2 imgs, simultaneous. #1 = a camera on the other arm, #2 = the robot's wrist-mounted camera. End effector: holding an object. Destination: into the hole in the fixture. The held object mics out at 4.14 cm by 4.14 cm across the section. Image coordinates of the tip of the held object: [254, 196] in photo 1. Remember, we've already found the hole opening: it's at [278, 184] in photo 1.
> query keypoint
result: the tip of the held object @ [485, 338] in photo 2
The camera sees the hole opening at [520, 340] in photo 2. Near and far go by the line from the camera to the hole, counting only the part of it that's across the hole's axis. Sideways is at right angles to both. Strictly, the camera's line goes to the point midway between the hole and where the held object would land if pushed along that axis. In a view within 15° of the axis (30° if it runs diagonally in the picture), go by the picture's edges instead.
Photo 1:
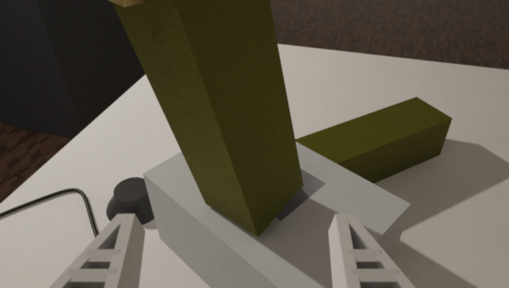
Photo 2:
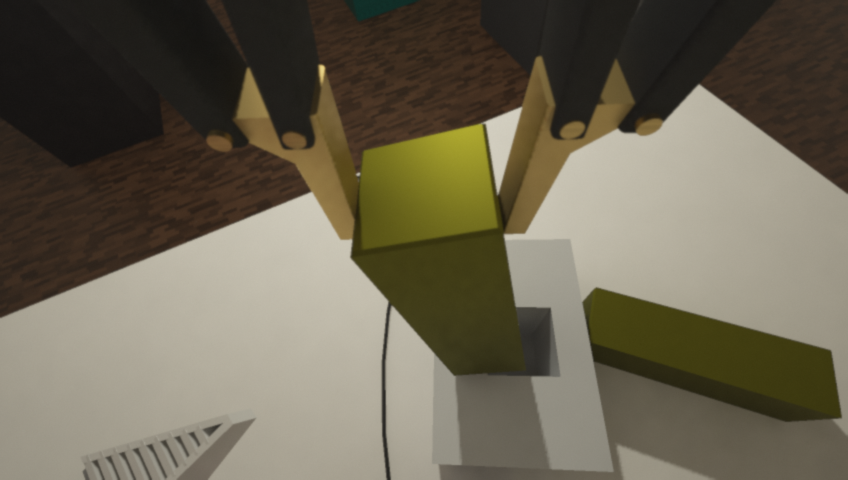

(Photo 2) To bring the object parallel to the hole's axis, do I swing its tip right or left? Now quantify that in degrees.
11° left
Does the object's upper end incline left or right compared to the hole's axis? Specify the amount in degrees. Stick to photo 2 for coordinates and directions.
11° left
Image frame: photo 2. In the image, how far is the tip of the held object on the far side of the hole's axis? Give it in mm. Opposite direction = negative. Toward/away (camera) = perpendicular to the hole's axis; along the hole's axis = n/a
-10
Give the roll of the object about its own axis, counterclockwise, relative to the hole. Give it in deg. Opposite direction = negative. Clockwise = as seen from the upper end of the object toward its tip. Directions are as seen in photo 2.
3
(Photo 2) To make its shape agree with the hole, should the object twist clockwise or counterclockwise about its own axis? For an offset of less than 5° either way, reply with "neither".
neither
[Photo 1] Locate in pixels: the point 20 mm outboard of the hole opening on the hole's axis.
[278, 160]
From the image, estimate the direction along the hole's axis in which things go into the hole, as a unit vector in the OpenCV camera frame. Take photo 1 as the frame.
[0.02, 0.79, 0.62]
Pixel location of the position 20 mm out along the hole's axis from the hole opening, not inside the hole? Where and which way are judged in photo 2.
[525, 331]
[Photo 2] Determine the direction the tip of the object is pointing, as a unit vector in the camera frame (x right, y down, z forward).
[0.27, 0.52, 0.81]
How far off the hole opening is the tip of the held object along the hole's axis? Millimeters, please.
6 mm
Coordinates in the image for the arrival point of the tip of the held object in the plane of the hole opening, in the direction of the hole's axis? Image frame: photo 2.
[485, 341]
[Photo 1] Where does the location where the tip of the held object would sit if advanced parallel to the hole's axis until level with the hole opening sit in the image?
[254, 203]
